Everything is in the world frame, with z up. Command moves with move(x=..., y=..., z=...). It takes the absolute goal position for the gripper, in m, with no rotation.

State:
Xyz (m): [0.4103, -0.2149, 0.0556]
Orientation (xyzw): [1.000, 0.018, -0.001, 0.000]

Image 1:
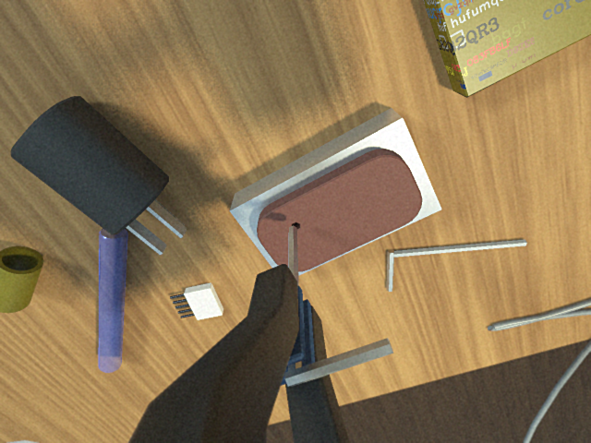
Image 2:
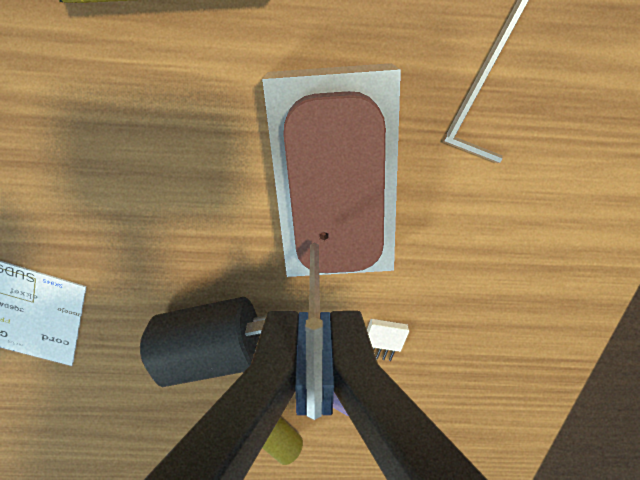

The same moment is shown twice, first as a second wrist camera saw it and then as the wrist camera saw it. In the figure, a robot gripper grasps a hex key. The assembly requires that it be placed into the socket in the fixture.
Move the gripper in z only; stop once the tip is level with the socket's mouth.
move(x=0.4103, y=-0.2149, z=0.0483)
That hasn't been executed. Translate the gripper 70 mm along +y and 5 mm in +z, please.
move(x=0.4103, y=-0.1449, z=0.0606)
